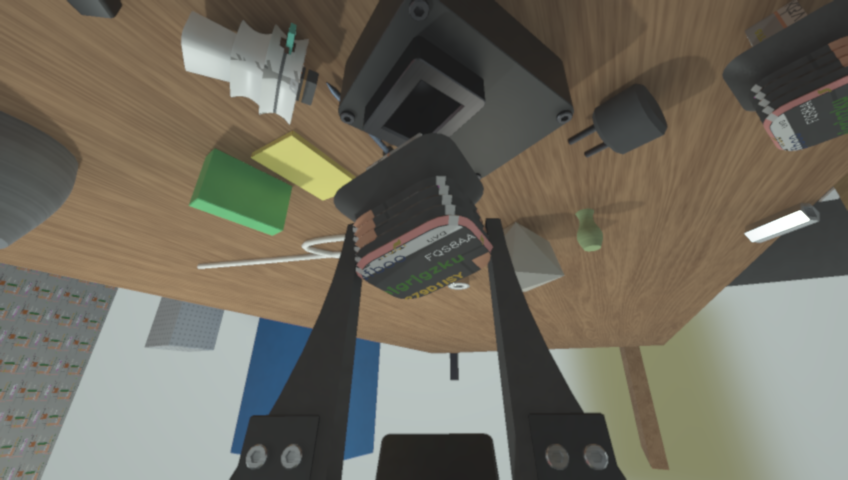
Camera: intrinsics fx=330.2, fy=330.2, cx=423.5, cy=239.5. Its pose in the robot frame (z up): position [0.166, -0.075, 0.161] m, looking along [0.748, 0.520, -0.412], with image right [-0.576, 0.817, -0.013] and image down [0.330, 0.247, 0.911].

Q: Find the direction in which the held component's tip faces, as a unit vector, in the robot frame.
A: [0.29, -0.04, -0.96]

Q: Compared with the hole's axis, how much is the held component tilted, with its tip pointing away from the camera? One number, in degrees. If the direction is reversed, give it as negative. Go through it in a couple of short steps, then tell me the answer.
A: If it were straight, the held component would be seen about 53° from end-on
It's seen about 40° from end-on
Its tail end leans 53 - 40 = 13° closer to the camera, so its tip points farther from the camera
So: +13

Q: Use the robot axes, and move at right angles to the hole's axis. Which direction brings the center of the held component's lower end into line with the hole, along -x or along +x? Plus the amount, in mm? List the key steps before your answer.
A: Move right ≈ 6.5 mm, along [-0.53, 0.85, 0.00]
Move farther from the camera ≈ -1.9 mm, along [0.85, 0.53, 0.00]
x: 6.5 × -0.53 + -1.9 × 0.85 = -5.1 mm
So: -x, 5.1 mm

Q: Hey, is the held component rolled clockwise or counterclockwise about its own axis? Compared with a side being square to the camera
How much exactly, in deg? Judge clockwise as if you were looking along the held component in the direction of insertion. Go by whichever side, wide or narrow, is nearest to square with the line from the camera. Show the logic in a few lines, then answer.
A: Across its tip, its midline runs from (379, 178) to (429, 146)
Square to the camera, that would run from (373, 169) to (433, 155)
So it's rolled about 24° counterclockwise
So: counterclockwise, 24 deg

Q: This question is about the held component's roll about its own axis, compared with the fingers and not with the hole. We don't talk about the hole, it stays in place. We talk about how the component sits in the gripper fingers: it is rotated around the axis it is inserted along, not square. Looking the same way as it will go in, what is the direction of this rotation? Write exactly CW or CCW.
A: CCW

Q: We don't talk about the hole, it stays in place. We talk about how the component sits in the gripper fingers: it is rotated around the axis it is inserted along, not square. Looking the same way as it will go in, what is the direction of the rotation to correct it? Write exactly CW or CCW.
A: CW

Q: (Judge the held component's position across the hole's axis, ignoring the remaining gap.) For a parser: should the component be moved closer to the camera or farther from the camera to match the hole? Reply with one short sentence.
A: It should be moved closer to the camera.

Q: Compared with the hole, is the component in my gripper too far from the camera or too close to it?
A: It's too far from the camera.

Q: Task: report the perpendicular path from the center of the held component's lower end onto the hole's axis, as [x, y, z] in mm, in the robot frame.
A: [-5.1, 4.5, 0.0]

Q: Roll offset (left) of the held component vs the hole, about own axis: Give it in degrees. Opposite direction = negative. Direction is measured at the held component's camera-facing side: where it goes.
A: -25

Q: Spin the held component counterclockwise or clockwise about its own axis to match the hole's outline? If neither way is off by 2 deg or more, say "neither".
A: counterclockwise
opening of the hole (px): (421, 117)
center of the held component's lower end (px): (403, 162)
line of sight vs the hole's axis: 45 deg
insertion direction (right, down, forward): [0.01, -0.91, 0.41]
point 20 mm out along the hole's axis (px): (420, 155)
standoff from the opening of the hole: 22.4 mm
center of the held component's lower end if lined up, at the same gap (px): (420, 160)
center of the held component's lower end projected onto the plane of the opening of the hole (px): (405, 120)
